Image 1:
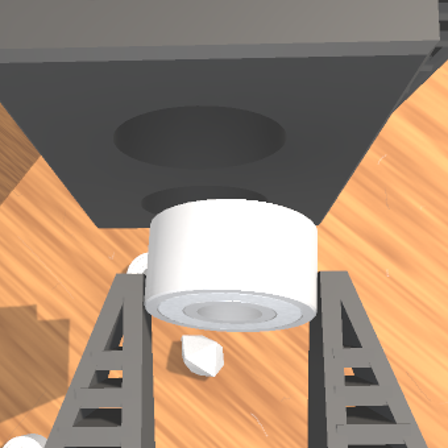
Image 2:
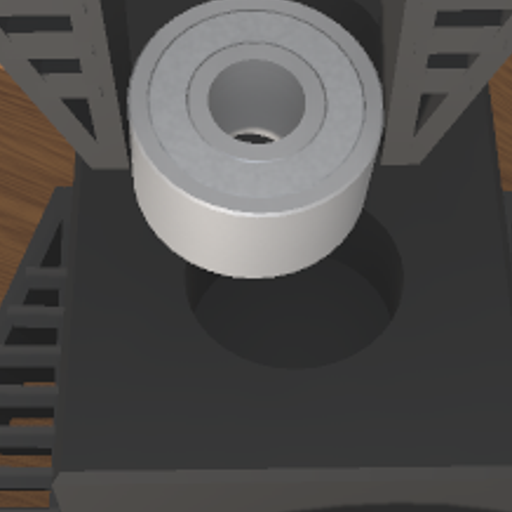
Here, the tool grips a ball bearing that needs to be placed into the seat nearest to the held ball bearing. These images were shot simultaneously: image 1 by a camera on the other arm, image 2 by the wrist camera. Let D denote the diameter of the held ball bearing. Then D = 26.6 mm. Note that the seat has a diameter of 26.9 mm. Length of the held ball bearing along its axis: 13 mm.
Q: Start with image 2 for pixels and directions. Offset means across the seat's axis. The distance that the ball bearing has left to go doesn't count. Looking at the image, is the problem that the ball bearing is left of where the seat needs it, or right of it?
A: It's left of it.
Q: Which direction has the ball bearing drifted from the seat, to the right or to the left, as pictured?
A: It has drifted to the left.
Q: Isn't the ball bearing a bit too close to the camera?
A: No
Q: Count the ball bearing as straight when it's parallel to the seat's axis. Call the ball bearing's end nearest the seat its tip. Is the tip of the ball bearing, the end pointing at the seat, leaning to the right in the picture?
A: No
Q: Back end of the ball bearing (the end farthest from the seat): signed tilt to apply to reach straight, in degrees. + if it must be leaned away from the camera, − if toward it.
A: 8°
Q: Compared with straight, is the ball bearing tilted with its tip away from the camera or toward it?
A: It's tilted with its tip away from the camera.
